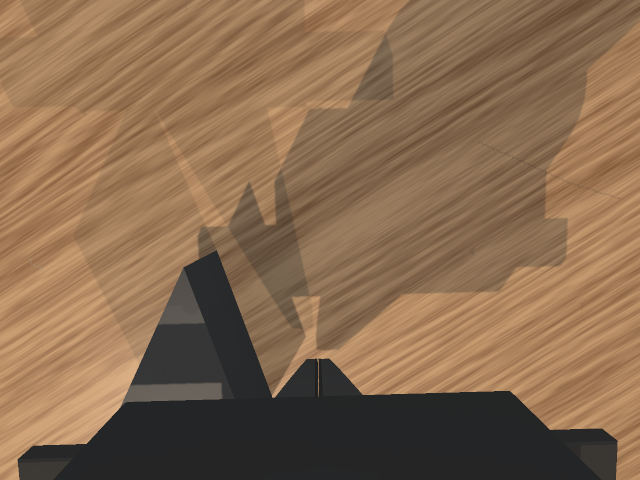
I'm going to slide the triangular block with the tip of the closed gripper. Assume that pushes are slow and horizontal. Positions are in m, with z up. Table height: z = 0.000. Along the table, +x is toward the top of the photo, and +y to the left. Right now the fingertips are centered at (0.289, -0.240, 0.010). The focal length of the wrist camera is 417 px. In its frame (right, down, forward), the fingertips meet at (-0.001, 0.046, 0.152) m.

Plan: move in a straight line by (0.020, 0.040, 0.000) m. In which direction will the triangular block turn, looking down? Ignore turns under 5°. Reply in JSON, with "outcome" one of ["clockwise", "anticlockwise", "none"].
{"outcome": "anticlockwise"}

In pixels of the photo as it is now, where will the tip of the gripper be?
(206, 313)

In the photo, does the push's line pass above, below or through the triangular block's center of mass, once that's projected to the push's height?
Above it
